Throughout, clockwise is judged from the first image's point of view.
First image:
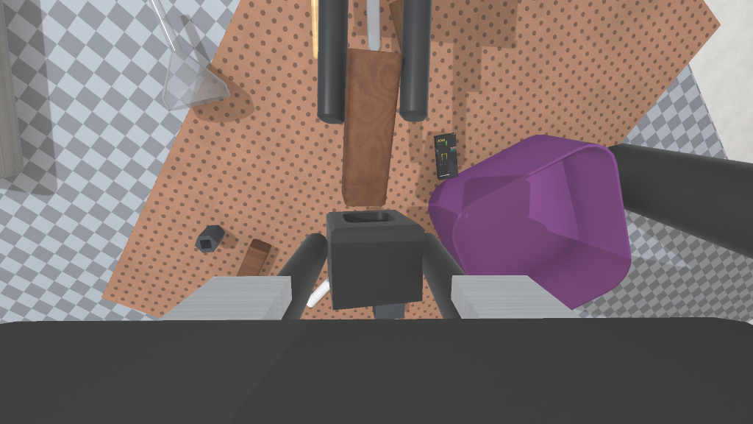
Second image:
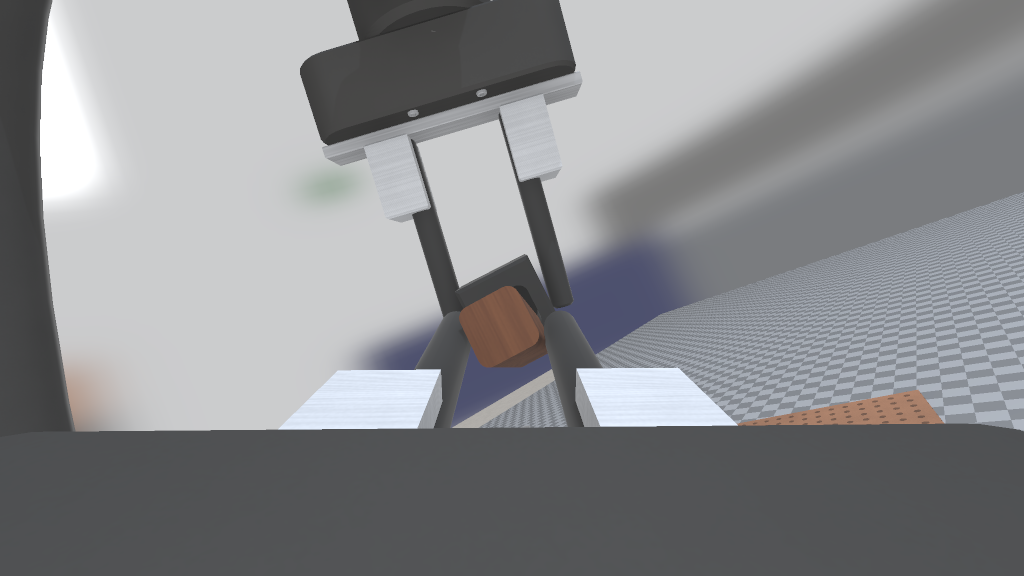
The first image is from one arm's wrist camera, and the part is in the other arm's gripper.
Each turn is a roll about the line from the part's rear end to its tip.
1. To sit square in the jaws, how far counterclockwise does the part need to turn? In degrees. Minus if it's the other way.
-27
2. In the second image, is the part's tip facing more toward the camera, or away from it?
away
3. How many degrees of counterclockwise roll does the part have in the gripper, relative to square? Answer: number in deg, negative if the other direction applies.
27
